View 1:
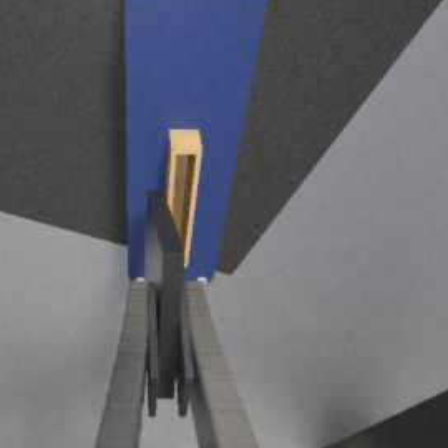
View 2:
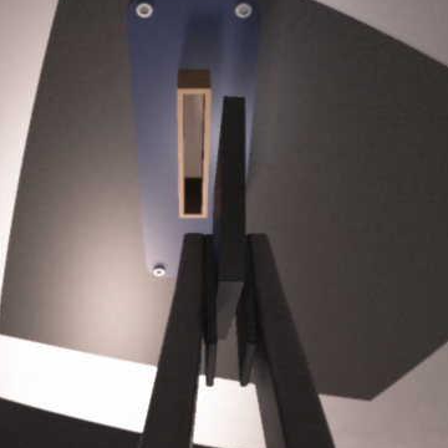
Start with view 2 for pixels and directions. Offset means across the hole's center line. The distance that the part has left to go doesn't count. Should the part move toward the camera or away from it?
away

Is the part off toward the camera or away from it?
toward

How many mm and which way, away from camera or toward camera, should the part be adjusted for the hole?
10 mm away from the camera.

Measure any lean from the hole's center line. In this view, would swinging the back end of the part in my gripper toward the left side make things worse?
Yes

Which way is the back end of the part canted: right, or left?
It's canted left.

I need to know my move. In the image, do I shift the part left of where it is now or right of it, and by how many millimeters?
Left of it, 11 mm

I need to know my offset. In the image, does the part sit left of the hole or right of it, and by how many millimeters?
Right of it, 11 mm

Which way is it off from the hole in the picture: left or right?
Right

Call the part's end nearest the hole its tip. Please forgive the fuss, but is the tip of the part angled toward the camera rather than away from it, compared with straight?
Yes

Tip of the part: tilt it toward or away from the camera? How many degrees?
Away, 17°
